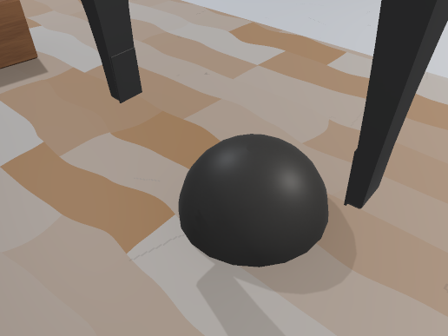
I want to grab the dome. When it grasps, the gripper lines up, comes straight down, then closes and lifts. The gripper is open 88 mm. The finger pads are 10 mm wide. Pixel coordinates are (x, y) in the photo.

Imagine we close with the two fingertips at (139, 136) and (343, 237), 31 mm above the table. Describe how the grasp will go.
The fingers miss it, and close on air.
